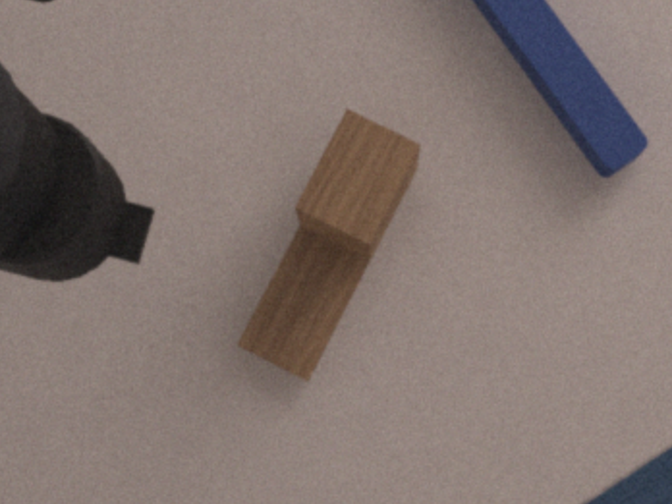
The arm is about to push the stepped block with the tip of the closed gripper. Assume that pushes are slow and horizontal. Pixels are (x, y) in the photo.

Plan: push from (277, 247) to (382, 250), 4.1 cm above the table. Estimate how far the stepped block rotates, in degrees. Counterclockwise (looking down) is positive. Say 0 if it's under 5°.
10
